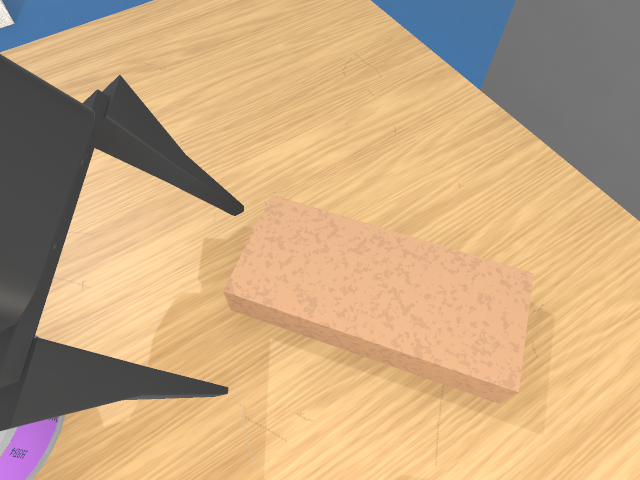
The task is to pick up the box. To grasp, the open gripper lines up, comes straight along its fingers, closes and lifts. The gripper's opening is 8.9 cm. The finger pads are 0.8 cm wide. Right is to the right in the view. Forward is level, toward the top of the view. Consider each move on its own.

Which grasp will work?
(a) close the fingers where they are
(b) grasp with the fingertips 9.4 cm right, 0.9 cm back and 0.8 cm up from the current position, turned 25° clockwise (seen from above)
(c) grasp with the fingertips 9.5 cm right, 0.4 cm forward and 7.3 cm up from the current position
(b)

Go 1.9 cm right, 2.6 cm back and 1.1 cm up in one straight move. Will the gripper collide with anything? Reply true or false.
true

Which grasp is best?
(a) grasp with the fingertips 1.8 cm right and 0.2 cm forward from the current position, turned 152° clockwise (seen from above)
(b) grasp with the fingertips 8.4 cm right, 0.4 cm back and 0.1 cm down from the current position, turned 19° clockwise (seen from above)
(b)
